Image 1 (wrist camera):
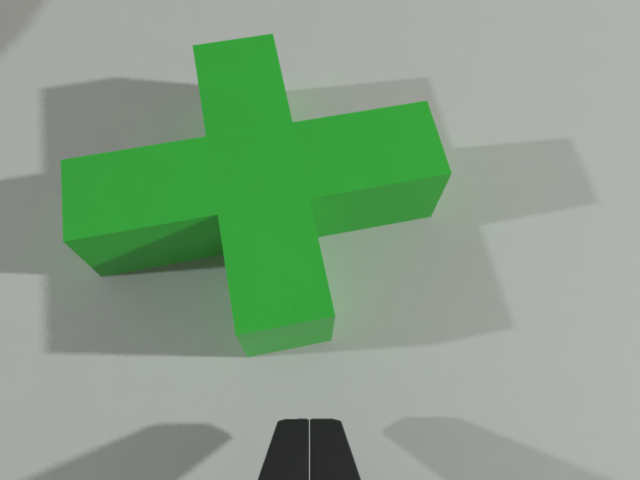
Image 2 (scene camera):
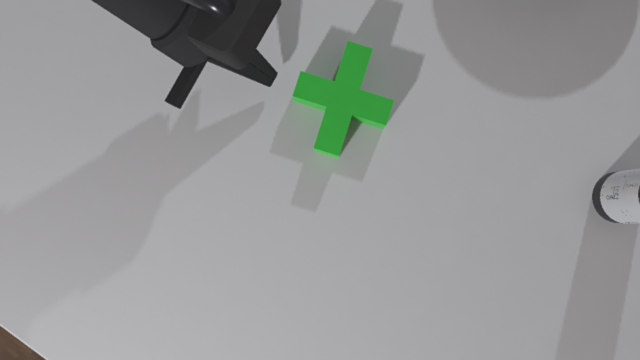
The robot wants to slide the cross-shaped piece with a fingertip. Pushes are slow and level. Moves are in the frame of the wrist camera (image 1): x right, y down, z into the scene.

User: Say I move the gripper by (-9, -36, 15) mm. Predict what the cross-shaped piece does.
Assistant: It slides along with almost no turn.

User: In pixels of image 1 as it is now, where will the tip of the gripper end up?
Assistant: (275, 255)

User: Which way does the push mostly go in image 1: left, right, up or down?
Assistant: up

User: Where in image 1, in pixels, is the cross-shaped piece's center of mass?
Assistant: (260, 190)
